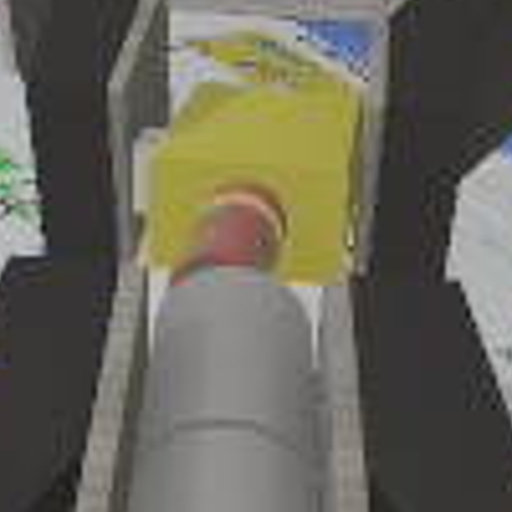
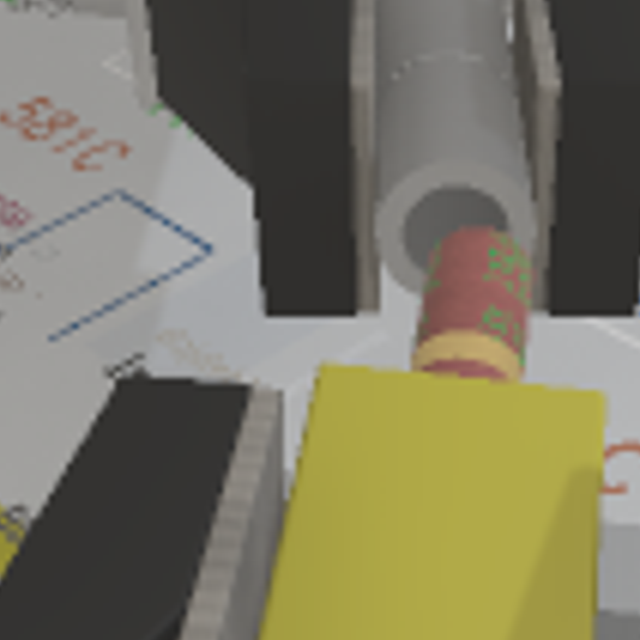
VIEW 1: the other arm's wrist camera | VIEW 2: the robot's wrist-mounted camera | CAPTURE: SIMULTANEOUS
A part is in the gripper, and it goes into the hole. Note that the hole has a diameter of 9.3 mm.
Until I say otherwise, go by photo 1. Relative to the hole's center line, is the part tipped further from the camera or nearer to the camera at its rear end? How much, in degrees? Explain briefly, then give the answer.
Tip at (214, 296)
30 mm back along its center line: (258, 186)
If it were straight, that would be at (225, 143)
The difference has a component of 37.4 px further from the camera
At about 8.16 px/mm, that's 37.4 / 8.16 = 4.6 mm
Its rear end leans asin(4.6 / 30) = 9° that way, so its tip points nearer to the camera
Answer: Further, 9°
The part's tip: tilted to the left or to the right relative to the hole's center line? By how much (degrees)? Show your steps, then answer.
Tip at (214, 296)
30 mm back along its center line: (258, 186)
If it were straight, that would be at (225, 143)
The difference has a component of 35.7 px to the right
At about 9.03 px/mm, that's 35.7 / 9.03 = 4.0 mm
Its rear end leans asin(4.0 / 30) = 8° that way, so its tip points to the left
Answer: Left, 8°
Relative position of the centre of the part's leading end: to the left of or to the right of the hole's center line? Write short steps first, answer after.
Tip at (214, 296), hole at (232, 333)
Gap along the axis ≈ 5.5 mm
Pushed straight in, it lands at (211, 331)
Its miss has a component of 21.1 px to the left
Scale that way ≈ 11.51 px/mm
Offset = 21.1 / 11.51 = 1.8 mm
Answer: Left
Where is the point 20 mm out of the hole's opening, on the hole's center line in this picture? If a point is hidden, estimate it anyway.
(238, 217)
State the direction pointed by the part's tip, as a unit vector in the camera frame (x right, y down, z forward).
[-0.14, 0.49, -0.86]
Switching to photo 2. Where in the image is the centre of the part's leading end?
(480, 268)
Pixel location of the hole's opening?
(456, 235)
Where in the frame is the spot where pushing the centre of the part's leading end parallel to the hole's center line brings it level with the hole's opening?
(477, 234)
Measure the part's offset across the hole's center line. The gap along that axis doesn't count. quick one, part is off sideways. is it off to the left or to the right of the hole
to the right
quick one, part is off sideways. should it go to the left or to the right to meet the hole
to the left
